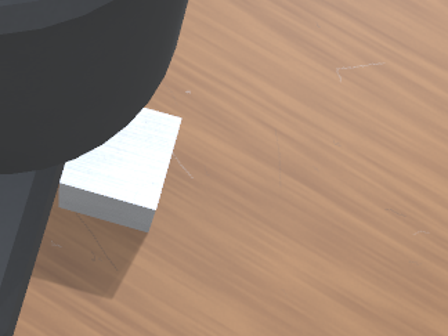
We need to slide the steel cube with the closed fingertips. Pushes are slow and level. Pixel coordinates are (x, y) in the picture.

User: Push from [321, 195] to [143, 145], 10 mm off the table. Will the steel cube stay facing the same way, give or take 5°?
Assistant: No.

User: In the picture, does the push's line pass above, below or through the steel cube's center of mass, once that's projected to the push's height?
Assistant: Above it

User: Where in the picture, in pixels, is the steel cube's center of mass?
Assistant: [118, 163]
